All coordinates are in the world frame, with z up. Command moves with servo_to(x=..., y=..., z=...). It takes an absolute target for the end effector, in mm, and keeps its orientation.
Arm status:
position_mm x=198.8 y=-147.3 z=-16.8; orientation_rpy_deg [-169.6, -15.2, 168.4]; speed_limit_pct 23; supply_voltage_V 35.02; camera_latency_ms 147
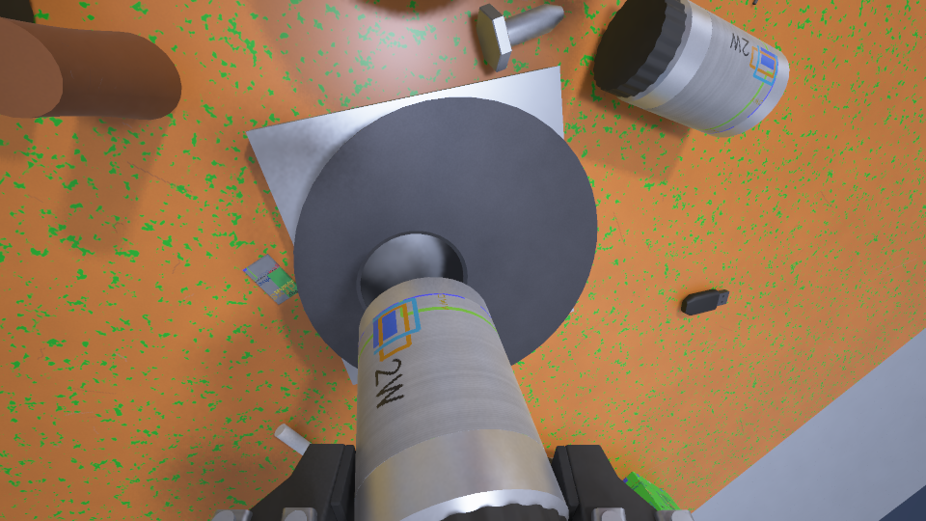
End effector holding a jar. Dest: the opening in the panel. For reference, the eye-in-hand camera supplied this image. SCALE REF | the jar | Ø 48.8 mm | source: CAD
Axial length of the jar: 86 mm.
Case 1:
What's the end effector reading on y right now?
-147.3 mm

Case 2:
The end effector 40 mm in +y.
servo_to(x=198.8, y=-107.3, z=-16.8)

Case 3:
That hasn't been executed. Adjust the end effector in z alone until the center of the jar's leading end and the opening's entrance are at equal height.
servo_to(x=198.8, y=-147.3, z=-58.6)
